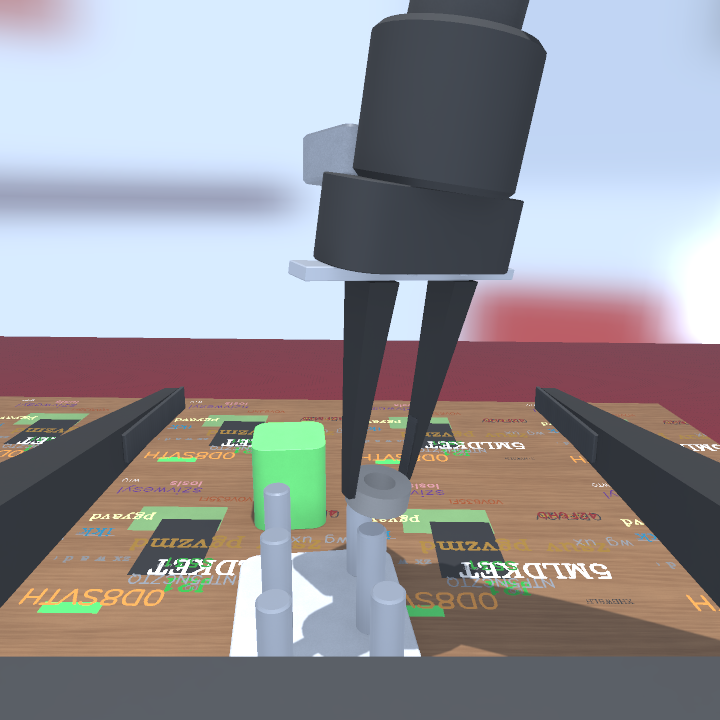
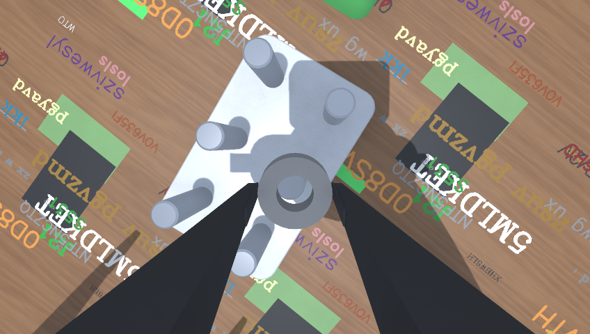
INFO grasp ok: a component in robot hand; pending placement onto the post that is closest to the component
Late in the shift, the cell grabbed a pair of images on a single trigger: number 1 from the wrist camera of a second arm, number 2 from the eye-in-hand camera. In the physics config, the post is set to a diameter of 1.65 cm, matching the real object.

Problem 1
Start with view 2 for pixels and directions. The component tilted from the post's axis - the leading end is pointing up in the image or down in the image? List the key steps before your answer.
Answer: Leading end at [294, 187]
10 mm back along its center line: [294, 192]
If it were straight, that would be at [293, 189]
The difference has a component of 2.9 px down in the image
At about 2.1 px/mm, that's 2.9 / 2.1 = 1.4 mm
Its rear end leans asin(1.4 / 10) = 8° that way, so its leading end points up in the image
So: up

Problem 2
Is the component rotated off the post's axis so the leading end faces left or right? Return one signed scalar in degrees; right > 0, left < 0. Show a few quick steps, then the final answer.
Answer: Leading end at [294, 187]
10 mm back along its center line: [294, 192]
If it were straight, that would be at [293, 189]
The difference has a component of 1.4 px right
At about 2.11 px/mm, that's 1.4 / 2.11 = 0.7 mm
Its rear end leans asin(0.7 / 10) = 4° that way, so its leading end points left
So: -4

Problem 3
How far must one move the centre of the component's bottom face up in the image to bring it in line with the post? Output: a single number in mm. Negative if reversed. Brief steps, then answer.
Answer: Leading end at [294, 187], post at [289, 185]
Gap along the axis ≈ 15.3 mm
Pushed straight on, it lands at [296, 183]
Its miss has a component of 2.1 px up in the image
Scale that way ≈ 1.81 px/mm
Offset = 2.1 / 1.81 = 1.2 mm
So: -1.2

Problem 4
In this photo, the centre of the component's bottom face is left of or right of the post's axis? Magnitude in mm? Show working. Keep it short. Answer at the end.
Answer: Leading end at [294, 187], post at [289, 185]
Gap along the axis ≈ 15.3 mm
Pushed straight on, it lands at [296, 183]
Its miss has a component of 6.9 px right
Scale that way ≈ 1.81 px/mm
Offset = 6.9 / 1.81 = 3.8 mm
So: right, 3.8 mm

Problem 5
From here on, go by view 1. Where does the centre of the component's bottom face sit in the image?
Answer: [376, 500]

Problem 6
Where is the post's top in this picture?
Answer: [371, 528]

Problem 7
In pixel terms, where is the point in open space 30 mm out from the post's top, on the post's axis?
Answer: [372, 479]

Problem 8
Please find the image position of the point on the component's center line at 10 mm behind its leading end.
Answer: [379, 484]

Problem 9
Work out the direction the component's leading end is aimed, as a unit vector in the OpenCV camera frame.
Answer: [-0.15, 0.93, 0.32]

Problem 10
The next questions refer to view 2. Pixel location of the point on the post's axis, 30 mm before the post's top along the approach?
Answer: [284, 193]

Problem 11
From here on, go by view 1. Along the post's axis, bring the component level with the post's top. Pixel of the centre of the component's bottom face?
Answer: [375, 525]
